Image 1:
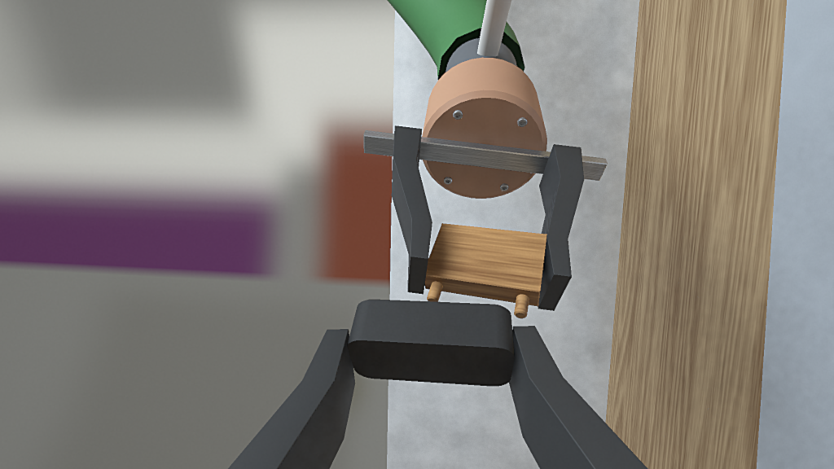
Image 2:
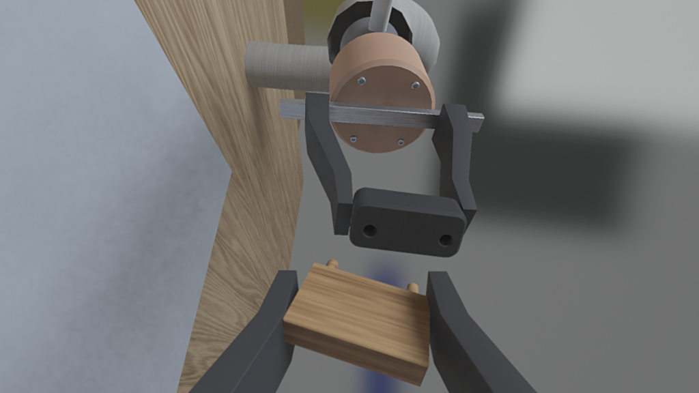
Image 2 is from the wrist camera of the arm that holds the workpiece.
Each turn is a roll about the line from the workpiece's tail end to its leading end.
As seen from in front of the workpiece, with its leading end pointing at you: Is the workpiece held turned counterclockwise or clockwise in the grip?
counterclockwise
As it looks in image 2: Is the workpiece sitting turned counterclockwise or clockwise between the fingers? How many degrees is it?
clockwise, 12°
